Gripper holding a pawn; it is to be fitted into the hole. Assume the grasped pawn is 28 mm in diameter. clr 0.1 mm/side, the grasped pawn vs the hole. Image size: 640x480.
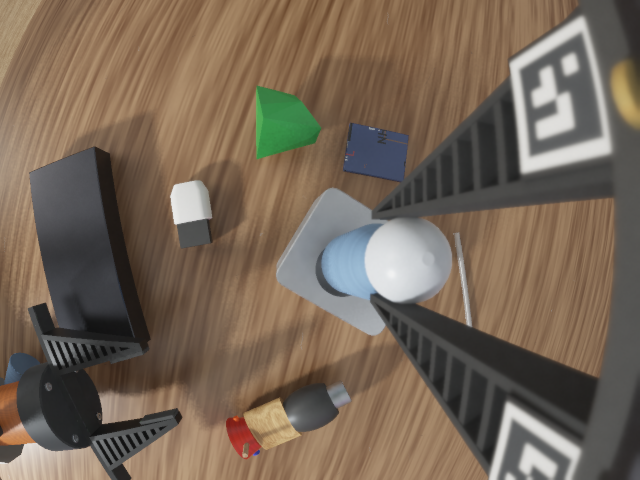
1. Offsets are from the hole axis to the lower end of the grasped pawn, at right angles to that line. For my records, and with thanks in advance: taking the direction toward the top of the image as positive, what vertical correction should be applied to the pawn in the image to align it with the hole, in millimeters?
-3.9 mm
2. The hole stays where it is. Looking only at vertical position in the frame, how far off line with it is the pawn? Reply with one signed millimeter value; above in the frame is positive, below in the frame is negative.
+3.9 mm
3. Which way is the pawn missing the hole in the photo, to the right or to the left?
It's missing it to the right.
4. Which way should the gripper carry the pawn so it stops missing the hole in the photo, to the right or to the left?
It should carry it to the left.
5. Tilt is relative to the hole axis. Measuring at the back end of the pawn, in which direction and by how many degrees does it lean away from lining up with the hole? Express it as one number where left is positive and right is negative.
-3°
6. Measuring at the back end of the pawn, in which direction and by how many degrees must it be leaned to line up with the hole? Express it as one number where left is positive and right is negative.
+3°
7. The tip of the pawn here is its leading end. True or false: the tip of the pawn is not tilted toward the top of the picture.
True
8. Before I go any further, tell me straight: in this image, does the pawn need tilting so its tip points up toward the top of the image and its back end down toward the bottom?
Yes
